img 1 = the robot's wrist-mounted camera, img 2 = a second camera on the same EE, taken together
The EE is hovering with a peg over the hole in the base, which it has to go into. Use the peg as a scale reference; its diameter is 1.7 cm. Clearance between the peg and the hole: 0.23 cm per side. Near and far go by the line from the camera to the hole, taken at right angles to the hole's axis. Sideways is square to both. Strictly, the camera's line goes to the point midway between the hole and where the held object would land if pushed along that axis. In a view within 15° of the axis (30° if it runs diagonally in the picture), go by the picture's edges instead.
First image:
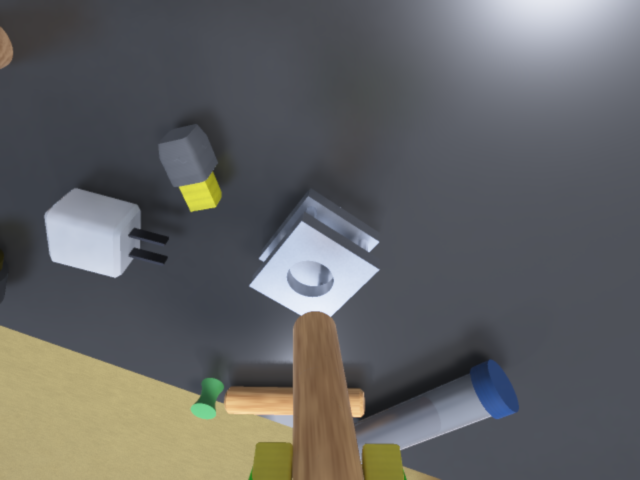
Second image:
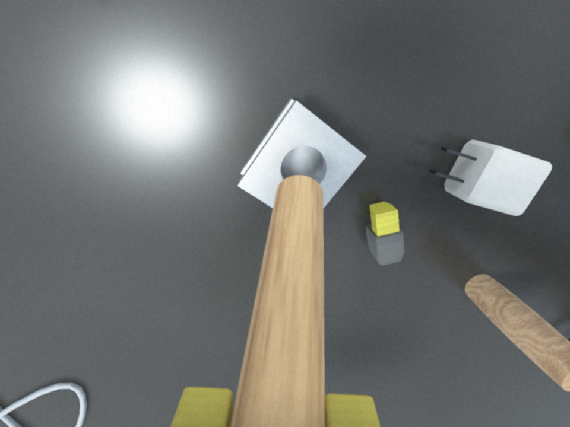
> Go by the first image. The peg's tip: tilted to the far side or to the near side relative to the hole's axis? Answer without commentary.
Far side
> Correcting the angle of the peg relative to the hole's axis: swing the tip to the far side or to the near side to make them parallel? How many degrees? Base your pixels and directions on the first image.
Near side, 19°
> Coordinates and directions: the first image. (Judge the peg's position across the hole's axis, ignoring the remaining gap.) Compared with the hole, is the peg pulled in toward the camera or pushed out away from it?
Pulled in
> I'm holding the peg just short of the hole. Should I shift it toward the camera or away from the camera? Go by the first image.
I should shift it away from the camera.
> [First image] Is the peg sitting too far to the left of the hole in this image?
No
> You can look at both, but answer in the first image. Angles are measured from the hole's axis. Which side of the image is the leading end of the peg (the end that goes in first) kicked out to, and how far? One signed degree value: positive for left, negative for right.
6°
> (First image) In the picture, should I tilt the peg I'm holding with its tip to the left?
No
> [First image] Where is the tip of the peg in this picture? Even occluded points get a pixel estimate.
(314, 327)
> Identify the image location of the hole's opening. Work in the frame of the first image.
(310, 279)
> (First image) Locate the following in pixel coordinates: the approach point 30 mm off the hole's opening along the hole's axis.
(300, 328)
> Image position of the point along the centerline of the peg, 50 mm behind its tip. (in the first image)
(321, 410)
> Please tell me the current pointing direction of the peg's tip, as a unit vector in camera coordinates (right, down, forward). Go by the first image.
[-0.05, -0.30, 0.95]
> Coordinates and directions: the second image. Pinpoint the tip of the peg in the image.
(299, 191)
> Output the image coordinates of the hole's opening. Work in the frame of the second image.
(303, 169)
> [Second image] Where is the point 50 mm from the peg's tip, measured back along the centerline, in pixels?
(287, 318)
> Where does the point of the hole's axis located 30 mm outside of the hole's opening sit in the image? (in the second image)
(314, 190)
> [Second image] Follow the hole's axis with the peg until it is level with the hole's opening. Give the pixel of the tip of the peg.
(291, 170)
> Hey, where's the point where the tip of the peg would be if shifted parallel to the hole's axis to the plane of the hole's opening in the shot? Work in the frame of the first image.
(322, 279)
